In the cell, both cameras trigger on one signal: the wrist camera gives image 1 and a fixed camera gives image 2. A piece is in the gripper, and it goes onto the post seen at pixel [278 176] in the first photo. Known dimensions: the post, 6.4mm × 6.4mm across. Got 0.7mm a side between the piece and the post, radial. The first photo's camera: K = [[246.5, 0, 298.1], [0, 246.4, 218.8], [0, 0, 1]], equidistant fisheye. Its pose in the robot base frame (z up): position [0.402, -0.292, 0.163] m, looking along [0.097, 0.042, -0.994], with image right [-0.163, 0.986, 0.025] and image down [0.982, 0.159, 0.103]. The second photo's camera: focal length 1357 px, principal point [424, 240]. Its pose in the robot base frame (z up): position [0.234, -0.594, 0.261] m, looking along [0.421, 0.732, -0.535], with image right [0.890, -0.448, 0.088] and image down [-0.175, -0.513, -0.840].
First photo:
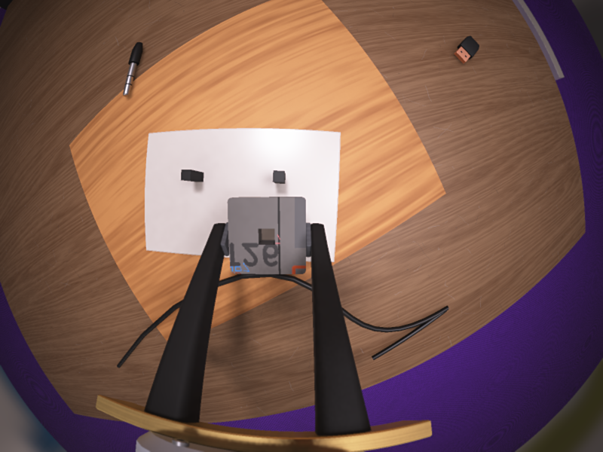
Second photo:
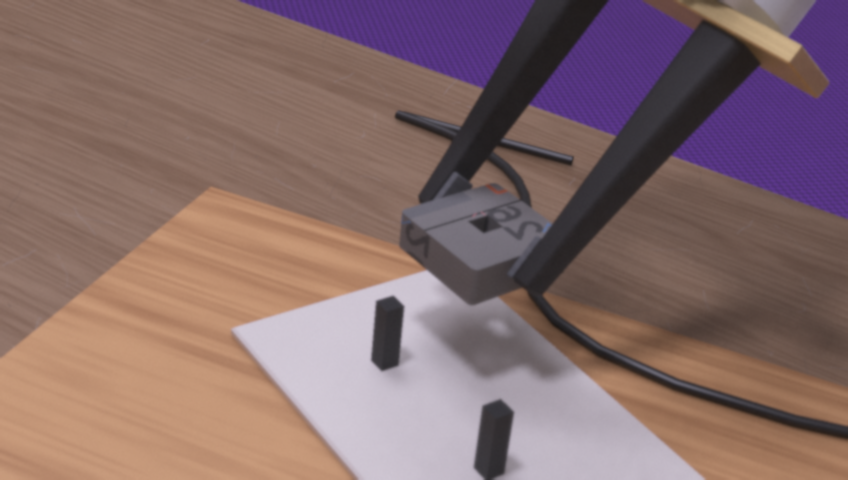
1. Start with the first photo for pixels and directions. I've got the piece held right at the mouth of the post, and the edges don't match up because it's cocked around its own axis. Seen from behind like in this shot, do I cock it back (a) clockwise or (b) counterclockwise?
a
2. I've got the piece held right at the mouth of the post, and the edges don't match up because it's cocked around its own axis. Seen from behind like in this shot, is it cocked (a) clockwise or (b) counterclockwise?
b
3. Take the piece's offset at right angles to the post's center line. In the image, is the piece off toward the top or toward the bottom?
Bottom
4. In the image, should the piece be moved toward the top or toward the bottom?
Top
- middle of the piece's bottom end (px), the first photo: [269, 232]
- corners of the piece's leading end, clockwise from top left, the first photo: [233, 197], [304, 196], [304, 266], [236, 266]
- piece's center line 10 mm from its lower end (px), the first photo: [267, 235]
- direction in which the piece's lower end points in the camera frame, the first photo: [-0.03, -0.10, 0.99]
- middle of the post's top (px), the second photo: [390, 303]
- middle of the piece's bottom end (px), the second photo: [480, 259]
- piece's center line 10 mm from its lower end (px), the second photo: [484, 231]
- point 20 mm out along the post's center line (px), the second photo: [395, 247]
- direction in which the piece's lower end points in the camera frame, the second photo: [-0.09, 0.84, 0.53]
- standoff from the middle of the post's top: 9.1 mm
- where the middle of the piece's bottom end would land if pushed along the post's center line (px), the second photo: [477, 283]
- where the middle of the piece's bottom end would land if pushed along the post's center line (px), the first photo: [270, 229]
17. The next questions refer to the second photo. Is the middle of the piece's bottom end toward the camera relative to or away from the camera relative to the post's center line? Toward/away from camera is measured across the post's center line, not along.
away
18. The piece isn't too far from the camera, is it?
Yes, it is.
